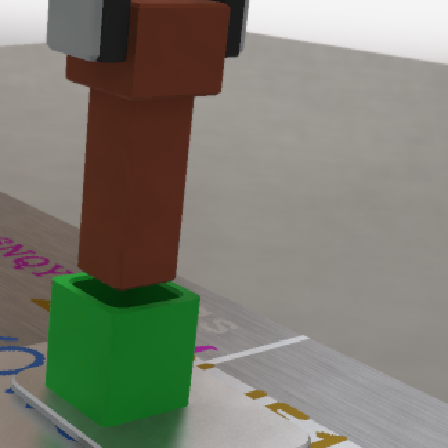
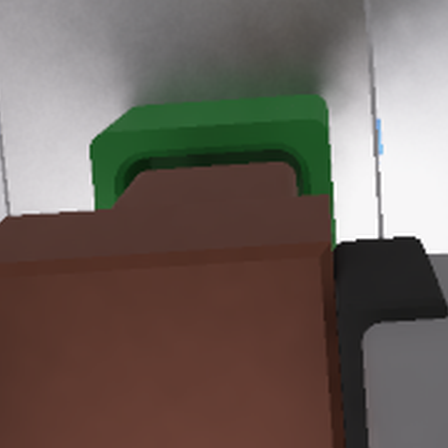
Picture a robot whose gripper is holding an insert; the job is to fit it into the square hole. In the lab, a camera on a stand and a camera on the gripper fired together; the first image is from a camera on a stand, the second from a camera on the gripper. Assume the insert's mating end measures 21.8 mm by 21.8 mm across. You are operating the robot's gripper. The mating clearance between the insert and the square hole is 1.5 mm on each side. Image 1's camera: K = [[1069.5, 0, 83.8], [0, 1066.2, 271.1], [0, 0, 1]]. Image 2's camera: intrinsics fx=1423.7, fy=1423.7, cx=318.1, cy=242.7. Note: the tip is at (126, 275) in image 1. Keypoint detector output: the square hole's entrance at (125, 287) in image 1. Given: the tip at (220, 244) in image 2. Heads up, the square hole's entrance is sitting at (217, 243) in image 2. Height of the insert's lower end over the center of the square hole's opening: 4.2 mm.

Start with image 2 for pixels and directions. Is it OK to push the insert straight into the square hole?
Yes. It's lined up and straight, so slide it straight in.
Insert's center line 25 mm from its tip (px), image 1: (133, 193)
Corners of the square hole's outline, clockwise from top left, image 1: (67, 280), (133, 268), (185, 295), (116, 308)
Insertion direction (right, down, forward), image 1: [-0.07, 0.94, 0.34]
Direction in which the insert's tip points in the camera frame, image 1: [-0.07, 0.94, 0.34]
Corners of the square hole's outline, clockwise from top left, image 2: (119, 160), (300, 148), (313, 324), (135, 335)
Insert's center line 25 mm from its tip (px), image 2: (206, 286)
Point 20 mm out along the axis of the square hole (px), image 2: (205, 275)
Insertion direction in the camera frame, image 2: [0.00, -0.20, 0.98]
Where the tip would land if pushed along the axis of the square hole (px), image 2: (222, 238)
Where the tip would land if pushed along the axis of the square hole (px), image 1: (124, 288)
